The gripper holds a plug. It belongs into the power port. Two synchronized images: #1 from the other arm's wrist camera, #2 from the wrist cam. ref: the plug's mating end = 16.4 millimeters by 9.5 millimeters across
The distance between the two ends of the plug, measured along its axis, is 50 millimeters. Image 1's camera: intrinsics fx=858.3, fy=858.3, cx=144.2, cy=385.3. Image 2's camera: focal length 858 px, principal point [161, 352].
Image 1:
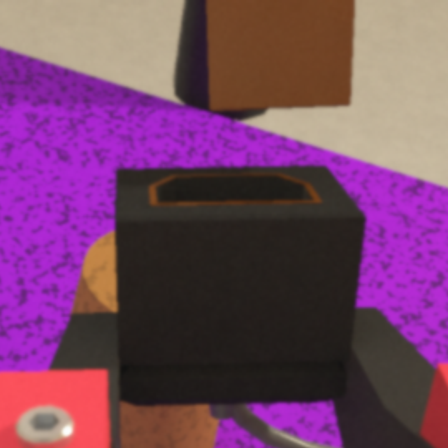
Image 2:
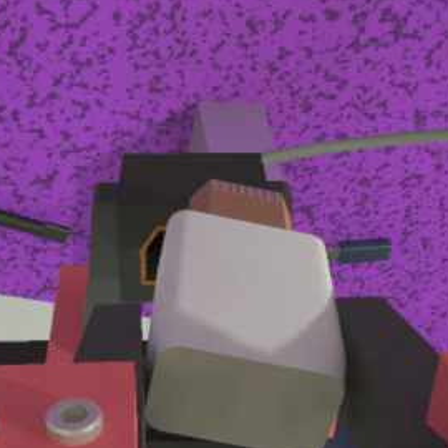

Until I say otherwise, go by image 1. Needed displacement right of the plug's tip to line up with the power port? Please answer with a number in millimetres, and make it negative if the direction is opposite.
-5.4

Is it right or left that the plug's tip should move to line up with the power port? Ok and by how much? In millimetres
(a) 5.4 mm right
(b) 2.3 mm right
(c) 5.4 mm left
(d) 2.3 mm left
c

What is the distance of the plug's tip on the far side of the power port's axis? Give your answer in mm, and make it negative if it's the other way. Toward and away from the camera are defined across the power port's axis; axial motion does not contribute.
+13.0

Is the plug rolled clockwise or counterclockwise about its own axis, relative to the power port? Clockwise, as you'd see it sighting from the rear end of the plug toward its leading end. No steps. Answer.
Clockwise

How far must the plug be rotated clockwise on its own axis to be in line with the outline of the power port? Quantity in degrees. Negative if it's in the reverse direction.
-11.4

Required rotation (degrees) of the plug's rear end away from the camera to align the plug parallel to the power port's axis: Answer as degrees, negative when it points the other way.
-1.4

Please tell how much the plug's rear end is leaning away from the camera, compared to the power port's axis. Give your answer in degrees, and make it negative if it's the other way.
+1.4

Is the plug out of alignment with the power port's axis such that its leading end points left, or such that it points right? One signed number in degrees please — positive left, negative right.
-3.4
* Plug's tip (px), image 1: [281, 101]
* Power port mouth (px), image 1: [230, 188]
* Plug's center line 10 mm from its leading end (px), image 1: [281, 13]
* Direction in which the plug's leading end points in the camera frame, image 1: [0.07, 0.89, 0.46]
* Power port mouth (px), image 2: [193, 255]
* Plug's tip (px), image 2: [239, 212]
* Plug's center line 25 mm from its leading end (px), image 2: [240, 291]
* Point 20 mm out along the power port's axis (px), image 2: [195, 319]
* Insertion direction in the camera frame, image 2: [0.01, -0.59, 0.81]
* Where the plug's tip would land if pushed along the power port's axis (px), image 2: [236, 192]
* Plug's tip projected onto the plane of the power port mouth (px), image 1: [277, 160]
